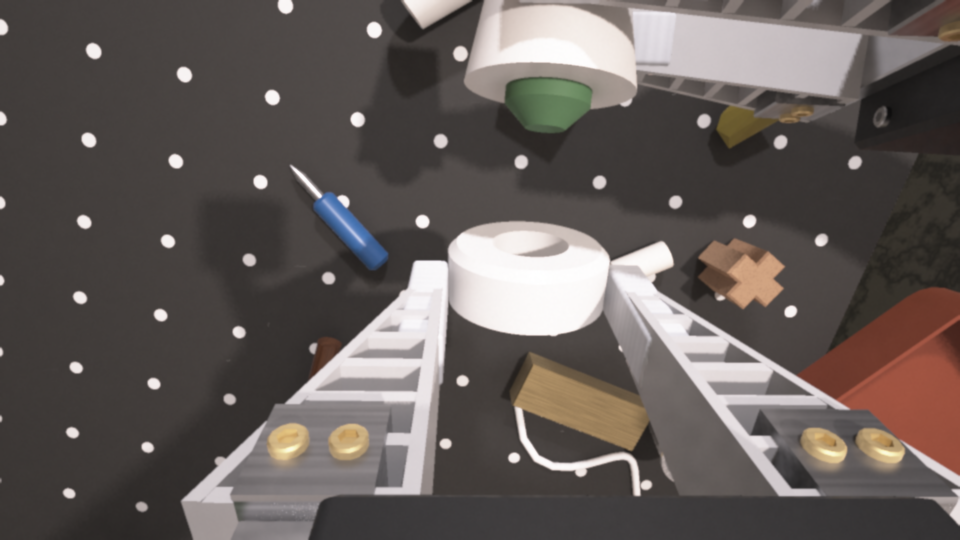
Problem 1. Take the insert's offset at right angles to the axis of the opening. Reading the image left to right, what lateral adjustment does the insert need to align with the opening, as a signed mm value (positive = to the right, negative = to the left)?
-1.4 mm
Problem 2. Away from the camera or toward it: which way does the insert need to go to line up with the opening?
away
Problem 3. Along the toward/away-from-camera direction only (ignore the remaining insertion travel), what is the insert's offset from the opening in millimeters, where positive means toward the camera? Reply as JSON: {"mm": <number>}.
{"mm": 3.6}
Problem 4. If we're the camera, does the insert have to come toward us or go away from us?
away from us
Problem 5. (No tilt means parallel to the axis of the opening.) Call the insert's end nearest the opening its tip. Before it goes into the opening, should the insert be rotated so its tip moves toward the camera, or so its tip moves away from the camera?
It should be rotated so its tip moves away from the camera.
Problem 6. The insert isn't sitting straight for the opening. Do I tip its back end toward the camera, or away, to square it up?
Toward
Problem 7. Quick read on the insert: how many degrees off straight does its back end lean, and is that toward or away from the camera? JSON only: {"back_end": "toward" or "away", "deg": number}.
{"back_end": "away", "deg": 18}
